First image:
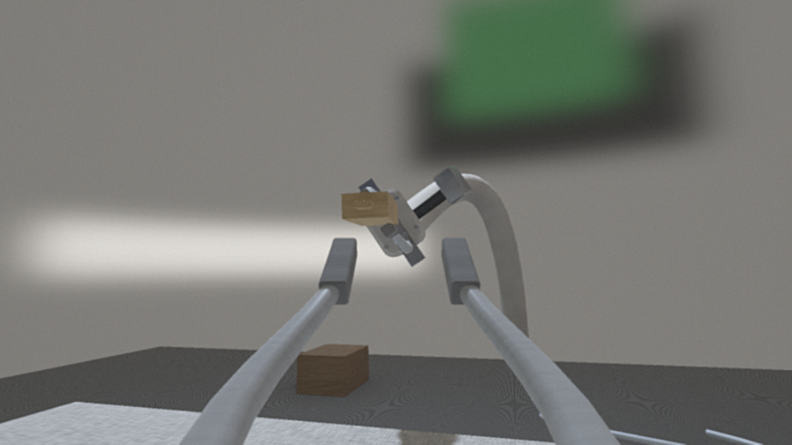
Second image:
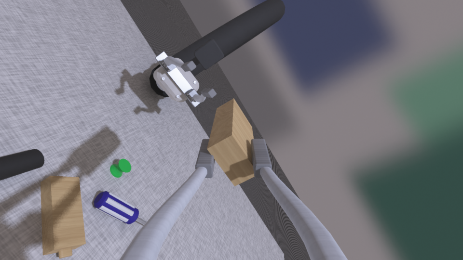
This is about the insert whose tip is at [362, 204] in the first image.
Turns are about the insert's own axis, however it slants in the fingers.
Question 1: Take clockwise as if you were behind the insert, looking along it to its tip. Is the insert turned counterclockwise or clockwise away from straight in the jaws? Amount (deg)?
32° counterclockwise
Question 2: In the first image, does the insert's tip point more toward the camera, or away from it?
Toward
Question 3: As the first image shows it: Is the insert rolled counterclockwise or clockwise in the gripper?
Clockwise
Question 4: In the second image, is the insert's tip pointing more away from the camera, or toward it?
Away
